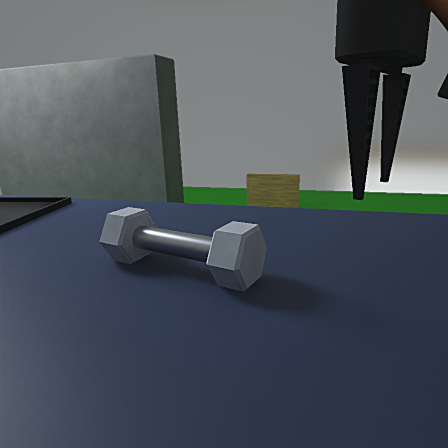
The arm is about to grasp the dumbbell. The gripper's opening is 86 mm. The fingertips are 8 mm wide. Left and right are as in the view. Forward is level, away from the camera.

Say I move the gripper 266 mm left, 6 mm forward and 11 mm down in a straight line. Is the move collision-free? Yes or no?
Yes
